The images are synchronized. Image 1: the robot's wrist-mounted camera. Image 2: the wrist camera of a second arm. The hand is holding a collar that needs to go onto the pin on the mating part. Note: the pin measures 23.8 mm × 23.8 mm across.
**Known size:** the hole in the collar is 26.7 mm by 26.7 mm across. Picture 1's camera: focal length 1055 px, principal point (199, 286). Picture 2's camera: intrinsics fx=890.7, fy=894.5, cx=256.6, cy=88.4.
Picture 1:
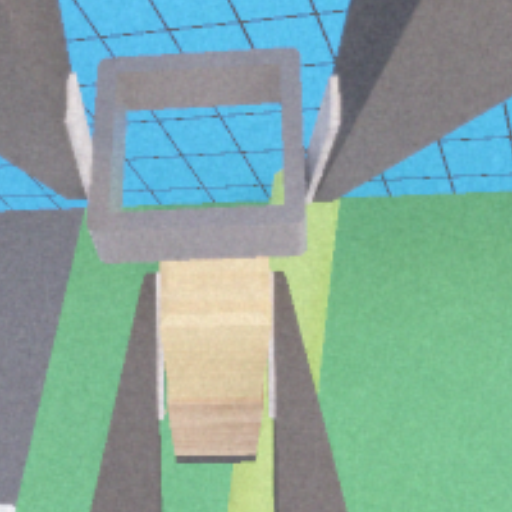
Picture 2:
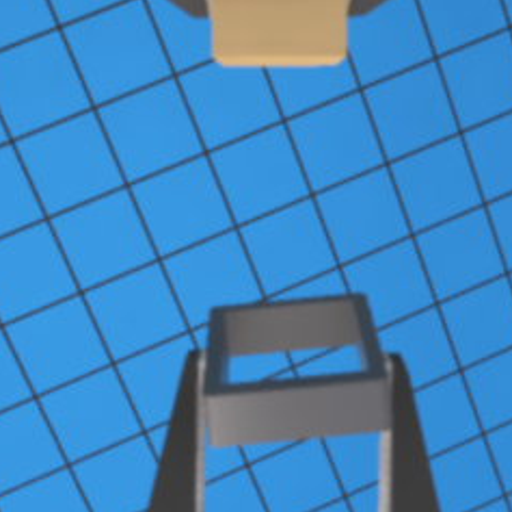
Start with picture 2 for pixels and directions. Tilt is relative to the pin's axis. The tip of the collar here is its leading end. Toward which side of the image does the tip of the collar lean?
Left

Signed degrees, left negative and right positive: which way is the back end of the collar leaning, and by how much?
+4.9°

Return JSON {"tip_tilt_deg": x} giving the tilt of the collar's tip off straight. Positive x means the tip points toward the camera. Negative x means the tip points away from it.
{"tip_tilt_deg": 5.7}

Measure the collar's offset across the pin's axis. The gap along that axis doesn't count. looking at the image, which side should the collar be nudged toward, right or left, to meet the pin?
left

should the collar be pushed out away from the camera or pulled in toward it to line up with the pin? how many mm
pushed out away from the camera, 4.8 mm

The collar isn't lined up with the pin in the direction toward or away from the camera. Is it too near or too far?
Too near
